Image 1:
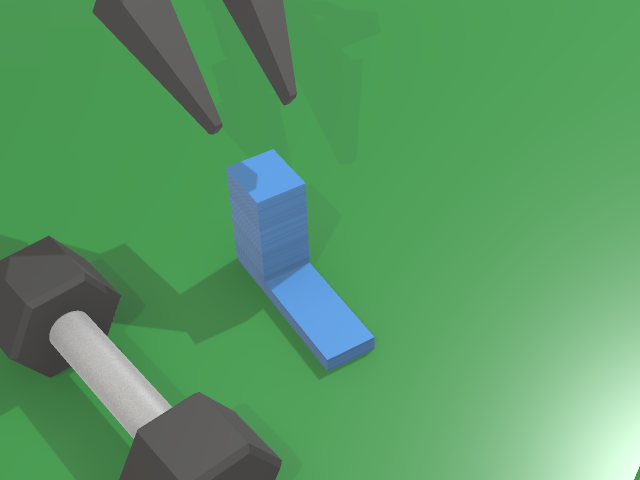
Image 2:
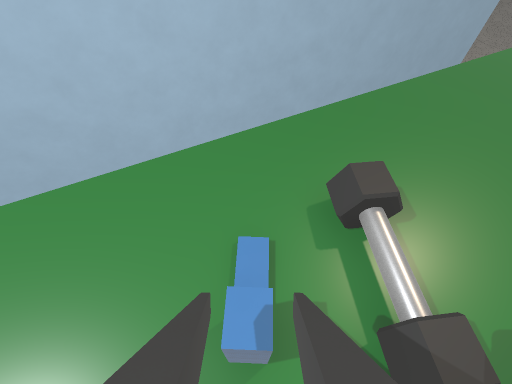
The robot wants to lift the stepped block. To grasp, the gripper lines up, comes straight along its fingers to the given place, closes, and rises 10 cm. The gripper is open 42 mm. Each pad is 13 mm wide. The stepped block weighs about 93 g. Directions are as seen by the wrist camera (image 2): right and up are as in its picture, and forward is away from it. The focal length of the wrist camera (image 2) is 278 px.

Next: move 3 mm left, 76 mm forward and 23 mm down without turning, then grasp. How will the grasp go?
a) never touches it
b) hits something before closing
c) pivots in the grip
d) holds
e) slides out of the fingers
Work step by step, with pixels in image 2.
Open fingertips: [222, 294] and [276, 294]
Their height above the table: 38 mm
Way in: clear.
The fingers overlap it by 55 mm from their tips.
Width at the pads: 31 mm
Once gripped, the pads press on it head-on.
Weight: about 93 g
Center of mass: [249, 314]
The pads can hold that.
Answer: d
